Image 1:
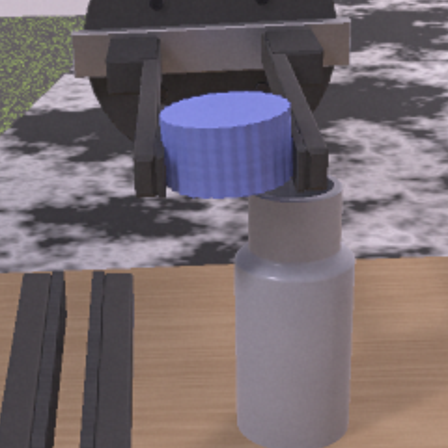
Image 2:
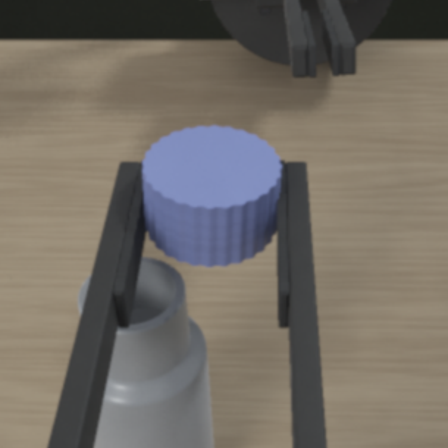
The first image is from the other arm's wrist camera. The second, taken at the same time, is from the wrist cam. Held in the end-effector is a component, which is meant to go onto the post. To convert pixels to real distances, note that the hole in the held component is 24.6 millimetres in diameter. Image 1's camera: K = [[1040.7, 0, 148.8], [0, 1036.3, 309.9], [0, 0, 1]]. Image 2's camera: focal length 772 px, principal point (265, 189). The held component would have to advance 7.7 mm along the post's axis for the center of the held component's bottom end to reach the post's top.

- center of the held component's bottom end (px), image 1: (229, 176)
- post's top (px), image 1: (295, 184)
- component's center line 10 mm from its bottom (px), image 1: (226, 134)
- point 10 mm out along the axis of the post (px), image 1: (295, 145)
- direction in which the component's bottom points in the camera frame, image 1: [0.10, 0.89, 0.44]
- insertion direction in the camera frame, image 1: [0.05, 0.90, 0.44]
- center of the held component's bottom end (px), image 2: (211, 221)
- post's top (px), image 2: (131, 291)
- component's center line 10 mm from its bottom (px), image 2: (212, 186)
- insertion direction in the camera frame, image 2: [0.00, 0.79, 0.62]
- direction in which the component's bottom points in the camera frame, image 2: [-0.05, 0.79, 0.62]
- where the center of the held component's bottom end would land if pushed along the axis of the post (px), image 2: (213, 247)
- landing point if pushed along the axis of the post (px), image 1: (229, 207)
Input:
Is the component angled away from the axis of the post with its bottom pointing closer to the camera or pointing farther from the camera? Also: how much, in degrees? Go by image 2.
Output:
1° farther
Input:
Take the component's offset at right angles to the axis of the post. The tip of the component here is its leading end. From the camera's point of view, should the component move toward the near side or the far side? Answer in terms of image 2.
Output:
Toward the near side.
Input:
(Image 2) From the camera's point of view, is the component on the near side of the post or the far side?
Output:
The far side.
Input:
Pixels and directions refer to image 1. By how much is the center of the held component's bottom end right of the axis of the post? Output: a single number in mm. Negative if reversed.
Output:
-15.4
